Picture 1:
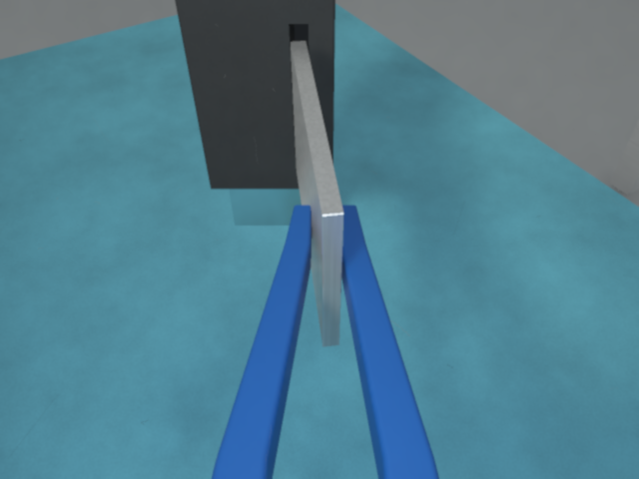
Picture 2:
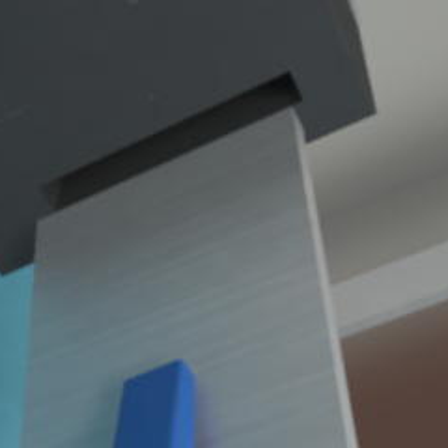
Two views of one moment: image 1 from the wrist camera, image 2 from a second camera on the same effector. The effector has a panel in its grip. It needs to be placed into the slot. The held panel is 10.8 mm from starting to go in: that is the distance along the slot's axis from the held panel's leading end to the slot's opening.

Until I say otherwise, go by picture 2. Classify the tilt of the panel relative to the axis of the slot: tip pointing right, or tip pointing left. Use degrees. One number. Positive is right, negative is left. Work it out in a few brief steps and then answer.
Tip at (165, 175)
30 mm back along its center line: (169, 285)
If it were straight, that would be at (158, 269)
The difference has a component of 11.6 px right
At about 5.93 px/mm, that's 11.6 / 5.93 = 2.0 mm
Its back end leans asin(2.0 / 30) = 4° that way, so its tip points left
=> -4
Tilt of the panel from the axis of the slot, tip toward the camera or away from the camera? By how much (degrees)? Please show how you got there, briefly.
If it were straight, the panel would be seen about 31° from end-on
It's seen about 37° from end-on
Its back end leans 37 - 31 = 6° away from the camera, so its tip points toward the camera
=> toward, 6°
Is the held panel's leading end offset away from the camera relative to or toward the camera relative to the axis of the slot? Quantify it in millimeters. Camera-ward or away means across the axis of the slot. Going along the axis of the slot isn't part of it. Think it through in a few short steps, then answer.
Picture 2: tip at (165, 175), slot at (165, 145)
Picture 1: tip at (300, 111), slot at (300, 95)
Let g be the gap along the axis, d the offset away from picture 2's camera, and s the offset to the right in picture 2
s ≈ 0.2 mm
In picture 2 it looks 5.4 mm out along the axis: 0.49 g + 0.87 d = 5.4
In picture 1 it looks 0.1 mm across the axis (right is positive): 0.89 d + 0.45 s = 0.1
Solving: g = 11.0 mm, d = 0.0 mm
=> 0.0 mm
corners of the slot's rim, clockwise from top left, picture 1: (288, 23), (308, 23), (311, 154), (294, 154)
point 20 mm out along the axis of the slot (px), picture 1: (299, 126)
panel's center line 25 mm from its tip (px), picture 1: (308, 153)
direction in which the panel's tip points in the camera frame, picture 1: [-0.13, -0.71, 0.69]
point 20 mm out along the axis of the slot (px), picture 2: (162, 201)
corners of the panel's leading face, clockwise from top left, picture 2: (37, 220), (291, 105), (302, 126), (51, 237)
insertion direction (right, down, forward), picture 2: [0.03, -0.71, 0.71]
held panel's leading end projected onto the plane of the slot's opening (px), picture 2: (166, 145)
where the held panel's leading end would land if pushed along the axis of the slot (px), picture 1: (301, 94)
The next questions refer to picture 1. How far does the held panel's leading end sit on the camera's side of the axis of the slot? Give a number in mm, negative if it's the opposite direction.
0.2
